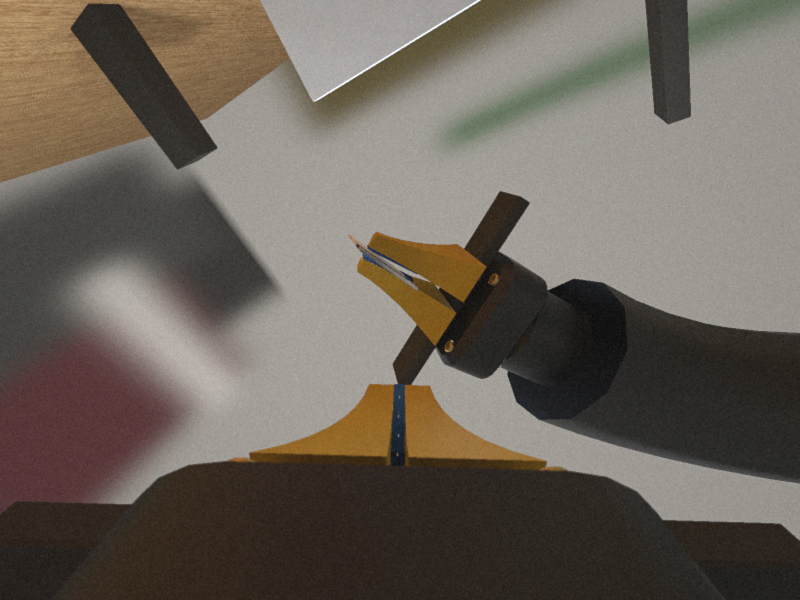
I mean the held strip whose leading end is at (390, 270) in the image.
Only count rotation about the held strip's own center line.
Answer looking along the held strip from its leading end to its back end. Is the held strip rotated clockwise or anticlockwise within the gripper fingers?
clockwise
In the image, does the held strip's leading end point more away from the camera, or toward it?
toward
